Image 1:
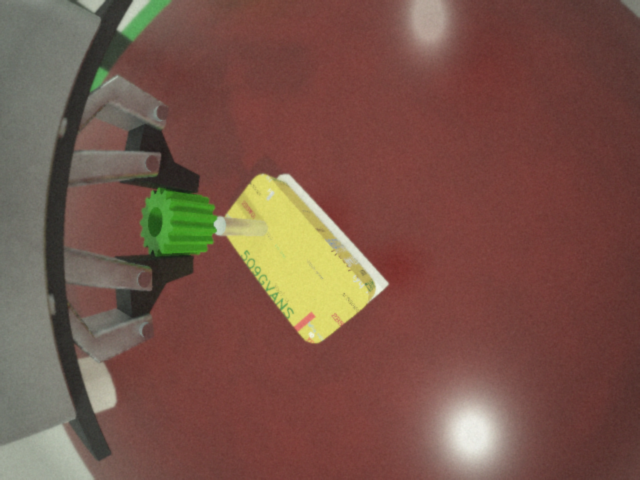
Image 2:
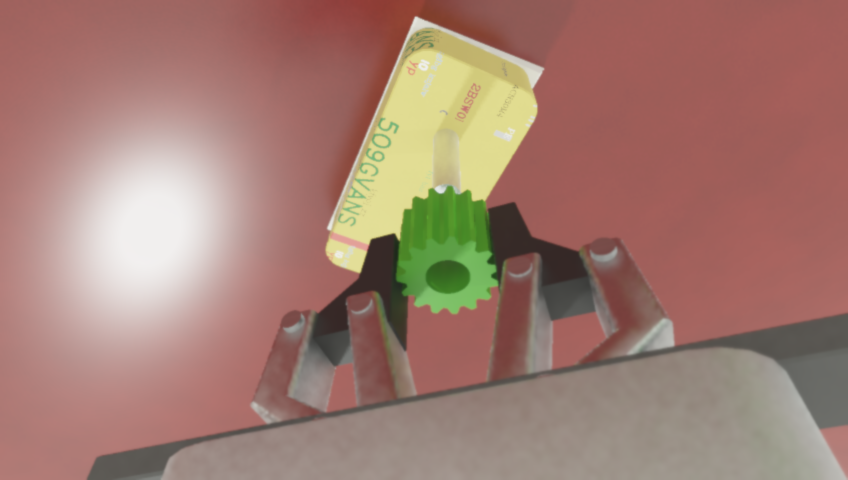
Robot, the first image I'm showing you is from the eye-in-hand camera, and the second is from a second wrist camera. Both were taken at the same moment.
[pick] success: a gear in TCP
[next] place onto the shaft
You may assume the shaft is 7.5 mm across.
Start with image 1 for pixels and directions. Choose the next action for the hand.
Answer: It's lined up and straight, so guide it straight on.
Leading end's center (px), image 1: (197, 224)
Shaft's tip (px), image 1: (219, 225)
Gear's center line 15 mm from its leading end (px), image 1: (164, 222)
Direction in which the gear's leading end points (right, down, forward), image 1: [0.38, 0.00, 0.92]
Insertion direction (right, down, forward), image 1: [0.38, 0.00, 0.92]
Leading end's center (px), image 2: (446, 224)
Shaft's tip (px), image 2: (446, 196)
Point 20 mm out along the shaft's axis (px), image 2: (447, 246)
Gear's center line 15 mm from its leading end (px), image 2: (447, 265)
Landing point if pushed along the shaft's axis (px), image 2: (446, 196)
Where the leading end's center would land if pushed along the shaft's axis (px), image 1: (219, 225)
